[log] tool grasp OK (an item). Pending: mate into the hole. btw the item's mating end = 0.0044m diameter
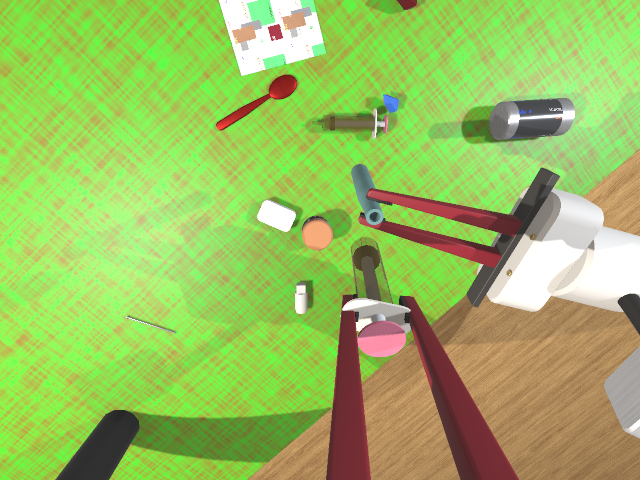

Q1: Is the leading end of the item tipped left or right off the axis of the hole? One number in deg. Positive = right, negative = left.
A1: 1.4
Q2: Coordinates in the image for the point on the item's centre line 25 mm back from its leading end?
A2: [366, 256]
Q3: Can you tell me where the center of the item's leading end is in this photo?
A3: [362, 238]
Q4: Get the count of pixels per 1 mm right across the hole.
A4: 1.4
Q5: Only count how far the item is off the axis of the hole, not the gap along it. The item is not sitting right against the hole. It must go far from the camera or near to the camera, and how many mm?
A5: Near to the camera, by 14.9 mm.
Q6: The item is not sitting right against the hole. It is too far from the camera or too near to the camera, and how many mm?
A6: Too far from the camera, by 14.9 mm.
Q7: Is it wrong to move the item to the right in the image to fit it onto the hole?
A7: No
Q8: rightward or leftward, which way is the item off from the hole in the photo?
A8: leftward
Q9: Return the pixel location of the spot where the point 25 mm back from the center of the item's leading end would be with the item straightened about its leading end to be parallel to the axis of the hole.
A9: [366, 256]
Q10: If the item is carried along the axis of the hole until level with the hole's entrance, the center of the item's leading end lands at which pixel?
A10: [362, 238]
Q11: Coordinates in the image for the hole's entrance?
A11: [374, 217]
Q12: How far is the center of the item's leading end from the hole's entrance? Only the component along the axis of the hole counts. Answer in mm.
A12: 0.2 mm
